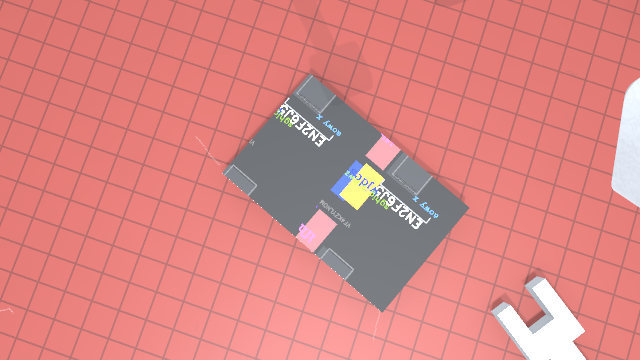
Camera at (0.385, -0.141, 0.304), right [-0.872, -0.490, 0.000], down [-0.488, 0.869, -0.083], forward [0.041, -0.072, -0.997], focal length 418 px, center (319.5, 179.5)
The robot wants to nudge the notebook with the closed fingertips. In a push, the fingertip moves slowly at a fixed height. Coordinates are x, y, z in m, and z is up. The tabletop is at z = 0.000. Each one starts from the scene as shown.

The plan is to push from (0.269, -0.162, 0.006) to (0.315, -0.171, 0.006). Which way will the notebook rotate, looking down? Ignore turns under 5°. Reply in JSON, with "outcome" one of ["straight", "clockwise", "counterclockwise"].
{"outcome": "straight"}

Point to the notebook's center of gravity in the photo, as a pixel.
(344, 190)

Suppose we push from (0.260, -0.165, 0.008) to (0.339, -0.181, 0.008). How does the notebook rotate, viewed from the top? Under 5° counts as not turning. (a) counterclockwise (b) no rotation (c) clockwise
a

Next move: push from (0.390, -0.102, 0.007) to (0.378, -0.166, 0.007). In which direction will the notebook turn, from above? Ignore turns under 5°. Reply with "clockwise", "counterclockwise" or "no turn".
no turn

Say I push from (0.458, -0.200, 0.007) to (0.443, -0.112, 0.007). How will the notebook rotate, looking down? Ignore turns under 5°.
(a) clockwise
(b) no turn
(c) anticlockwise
c

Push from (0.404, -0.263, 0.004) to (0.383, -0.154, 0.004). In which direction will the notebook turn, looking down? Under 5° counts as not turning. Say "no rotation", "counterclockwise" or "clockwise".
counterclockwise

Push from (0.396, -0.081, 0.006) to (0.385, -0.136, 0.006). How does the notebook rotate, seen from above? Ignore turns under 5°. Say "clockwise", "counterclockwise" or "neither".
neither

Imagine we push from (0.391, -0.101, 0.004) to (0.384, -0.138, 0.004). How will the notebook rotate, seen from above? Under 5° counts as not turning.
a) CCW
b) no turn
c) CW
b

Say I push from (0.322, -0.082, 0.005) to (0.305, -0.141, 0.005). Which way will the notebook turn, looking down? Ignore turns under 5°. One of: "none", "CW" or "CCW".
CCW

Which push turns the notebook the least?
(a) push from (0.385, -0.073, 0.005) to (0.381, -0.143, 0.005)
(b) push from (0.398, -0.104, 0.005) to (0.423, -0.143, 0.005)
(a)

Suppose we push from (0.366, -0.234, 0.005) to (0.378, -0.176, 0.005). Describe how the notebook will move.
It slides along with almost no turn.

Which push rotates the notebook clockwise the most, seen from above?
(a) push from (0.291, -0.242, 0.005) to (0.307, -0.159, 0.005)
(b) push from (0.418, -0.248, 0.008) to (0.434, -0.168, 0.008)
(a)
